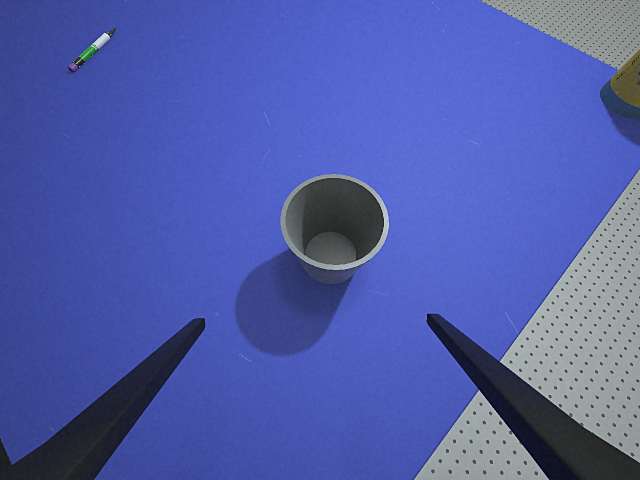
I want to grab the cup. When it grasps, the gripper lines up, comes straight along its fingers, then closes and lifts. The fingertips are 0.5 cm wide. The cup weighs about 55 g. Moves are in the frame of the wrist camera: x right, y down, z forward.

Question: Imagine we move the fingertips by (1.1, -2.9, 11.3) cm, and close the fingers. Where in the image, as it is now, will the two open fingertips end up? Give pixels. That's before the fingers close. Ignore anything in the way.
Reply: (274, 245) and (390, 243)

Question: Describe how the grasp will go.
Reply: It's held firmly, and lifts cleanly.

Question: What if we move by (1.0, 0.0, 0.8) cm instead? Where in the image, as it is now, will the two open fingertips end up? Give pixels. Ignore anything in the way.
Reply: (234, 317) and (442, 313)

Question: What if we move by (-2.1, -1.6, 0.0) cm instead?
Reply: (152, 283) and (374, 279)

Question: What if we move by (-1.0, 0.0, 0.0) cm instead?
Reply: (180, 322) and (402, 318)

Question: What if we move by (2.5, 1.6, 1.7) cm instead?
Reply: (273, 347) and (467, 343)

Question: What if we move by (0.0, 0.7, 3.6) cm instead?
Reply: (231, 317) and (402, 314)

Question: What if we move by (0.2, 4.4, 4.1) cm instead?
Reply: (237, 381) and (403, 377)
